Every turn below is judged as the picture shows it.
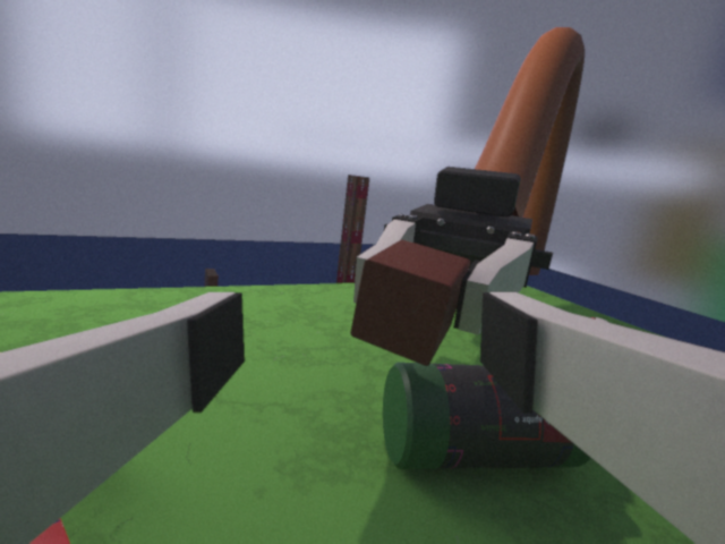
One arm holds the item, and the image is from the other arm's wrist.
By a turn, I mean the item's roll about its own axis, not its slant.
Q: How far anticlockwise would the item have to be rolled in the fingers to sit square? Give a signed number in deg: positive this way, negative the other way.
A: 6.0
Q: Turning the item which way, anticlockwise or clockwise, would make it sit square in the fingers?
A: Anticlockwise
